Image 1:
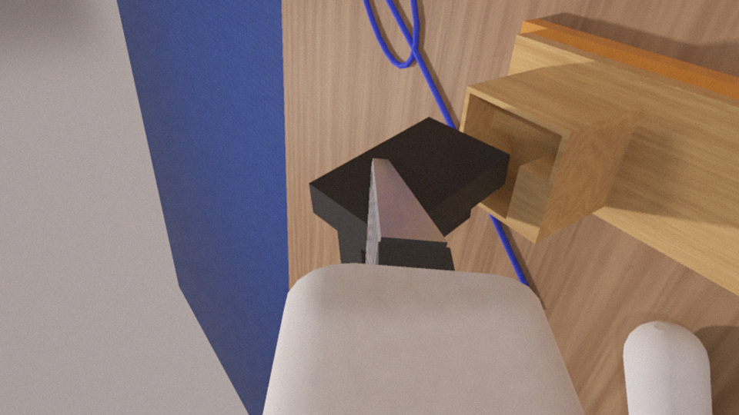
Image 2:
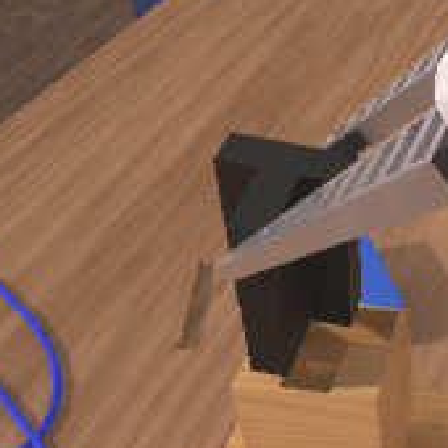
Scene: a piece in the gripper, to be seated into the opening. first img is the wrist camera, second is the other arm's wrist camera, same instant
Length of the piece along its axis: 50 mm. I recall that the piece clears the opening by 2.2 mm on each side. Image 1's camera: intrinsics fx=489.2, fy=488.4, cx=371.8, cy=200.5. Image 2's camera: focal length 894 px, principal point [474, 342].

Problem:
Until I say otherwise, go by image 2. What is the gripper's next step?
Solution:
Swing the piece's tail end 3.3° left and 9.8° away from the camera, pivoting on its tip. Shift the piece 8.4 mm right and 1.8 mm away from the camera. Then slide it straight in.
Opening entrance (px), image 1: [500, 163]
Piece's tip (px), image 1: [462, 175]
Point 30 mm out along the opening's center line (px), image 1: [432, 190]
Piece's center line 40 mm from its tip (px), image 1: [375, 234]
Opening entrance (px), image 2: [323, 346]
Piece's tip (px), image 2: [288, 329]
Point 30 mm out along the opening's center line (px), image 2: [308, 257]
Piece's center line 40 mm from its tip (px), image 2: [276, 217]
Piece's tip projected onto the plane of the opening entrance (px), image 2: [293, 355]
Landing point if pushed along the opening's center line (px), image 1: [482, 167]
